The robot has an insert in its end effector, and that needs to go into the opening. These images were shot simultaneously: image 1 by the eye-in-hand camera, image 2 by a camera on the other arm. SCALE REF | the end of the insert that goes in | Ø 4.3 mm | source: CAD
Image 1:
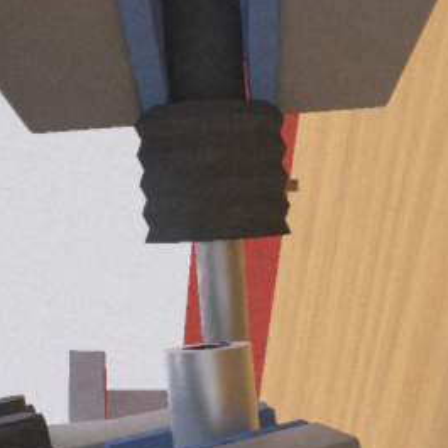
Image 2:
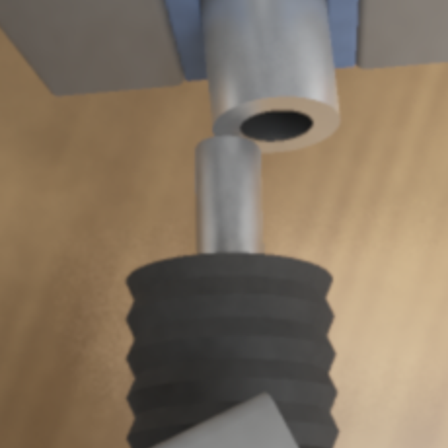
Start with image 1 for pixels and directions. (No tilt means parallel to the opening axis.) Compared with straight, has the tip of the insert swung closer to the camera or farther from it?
farther
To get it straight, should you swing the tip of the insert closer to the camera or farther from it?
closer
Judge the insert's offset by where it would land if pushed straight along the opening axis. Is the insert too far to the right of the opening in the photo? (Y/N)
Y
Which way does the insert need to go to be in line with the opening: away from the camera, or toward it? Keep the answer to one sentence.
It needs to go away from the camera.
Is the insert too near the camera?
Yes
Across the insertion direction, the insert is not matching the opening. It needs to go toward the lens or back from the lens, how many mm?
Back from the lens, 3.0 mm.
